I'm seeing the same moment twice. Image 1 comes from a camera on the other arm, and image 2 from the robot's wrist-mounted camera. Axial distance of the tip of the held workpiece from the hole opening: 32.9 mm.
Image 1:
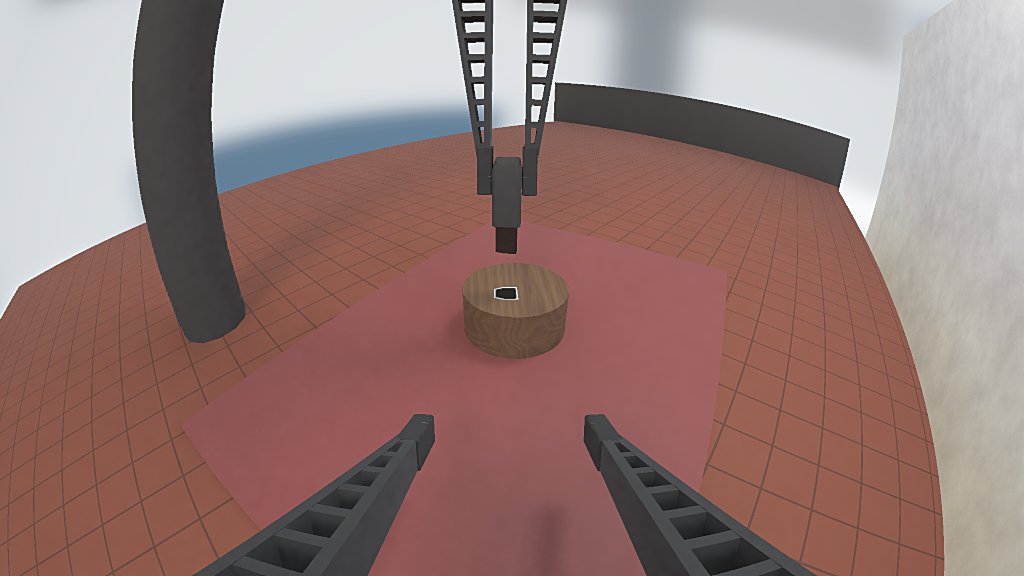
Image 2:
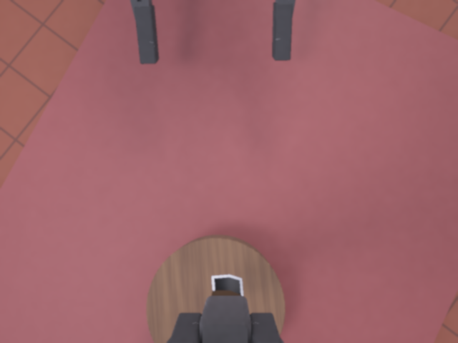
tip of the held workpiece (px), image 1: (506, 249)
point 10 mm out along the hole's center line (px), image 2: (227, 294)
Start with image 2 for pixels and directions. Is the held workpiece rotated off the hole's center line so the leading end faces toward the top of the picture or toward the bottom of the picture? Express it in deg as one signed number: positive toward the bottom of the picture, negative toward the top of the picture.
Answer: 0
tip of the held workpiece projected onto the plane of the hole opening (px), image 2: (227, 292)
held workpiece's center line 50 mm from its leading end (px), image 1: (507, 173)
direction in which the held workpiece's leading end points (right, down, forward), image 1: [-0.02, 0.86, 0.51]
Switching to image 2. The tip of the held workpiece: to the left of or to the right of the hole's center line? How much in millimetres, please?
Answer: 0.0 mm
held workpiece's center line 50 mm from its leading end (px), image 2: (225, 337)
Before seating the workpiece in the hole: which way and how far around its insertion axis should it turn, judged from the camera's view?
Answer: counterclockwise 5°
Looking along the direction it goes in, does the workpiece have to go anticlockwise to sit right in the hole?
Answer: Yes
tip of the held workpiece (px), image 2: (227, 305)
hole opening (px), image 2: (227, 290)
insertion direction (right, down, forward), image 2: [0.01, 0.09, 1.00]
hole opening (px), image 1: (505, 293)
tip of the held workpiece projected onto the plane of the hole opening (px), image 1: (505, 292)
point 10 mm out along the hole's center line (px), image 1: (506, 280)
